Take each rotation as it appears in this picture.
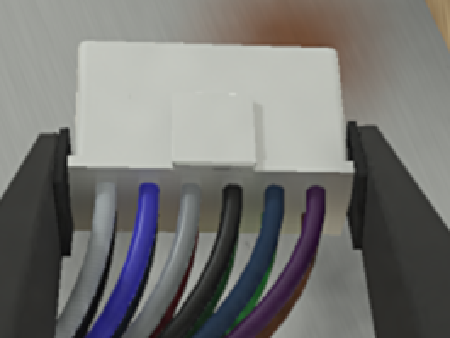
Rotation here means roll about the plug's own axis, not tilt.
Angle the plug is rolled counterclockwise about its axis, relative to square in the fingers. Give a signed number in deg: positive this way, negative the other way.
-4.1
